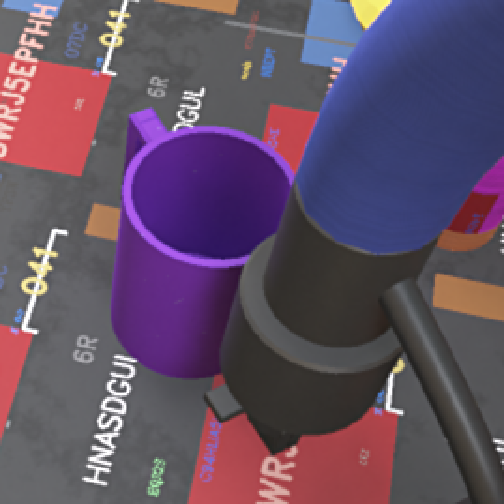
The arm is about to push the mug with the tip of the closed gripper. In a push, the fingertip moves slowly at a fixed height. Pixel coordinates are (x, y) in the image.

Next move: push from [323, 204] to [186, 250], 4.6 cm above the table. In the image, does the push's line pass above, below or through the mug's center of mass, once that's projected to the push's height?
Through it

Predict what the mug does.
It slides along with almost no turn.
